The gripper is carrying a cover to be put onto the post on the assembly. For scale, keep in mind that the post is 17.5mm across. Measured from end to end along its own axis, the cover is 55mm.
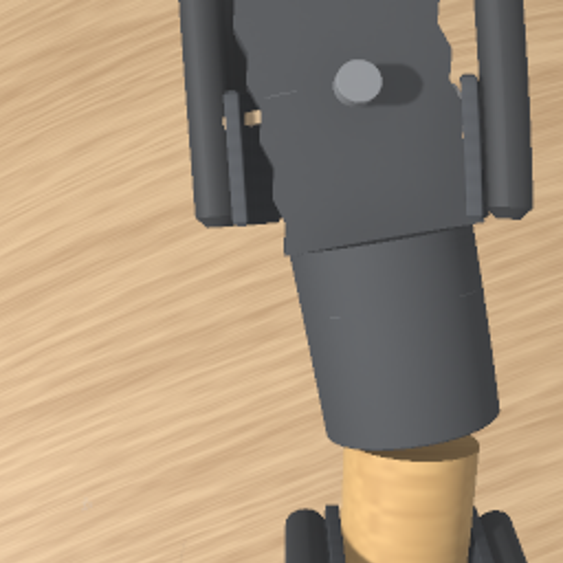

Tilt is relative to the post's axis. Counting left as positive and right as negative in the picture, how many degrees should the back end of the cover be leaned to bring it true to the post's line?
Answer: -12.1°
